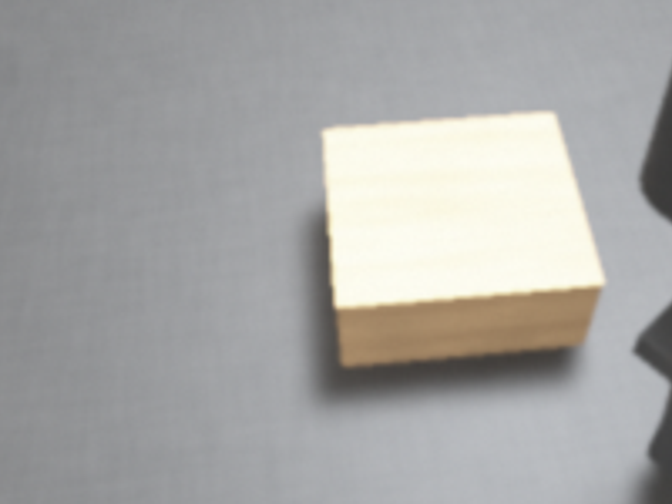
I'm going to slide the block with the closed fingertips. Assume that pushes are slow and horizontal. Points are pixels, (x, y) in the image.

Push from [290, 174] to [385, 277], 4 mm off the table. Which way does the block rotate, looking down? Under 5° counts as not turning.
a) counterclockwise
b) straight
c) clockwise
a
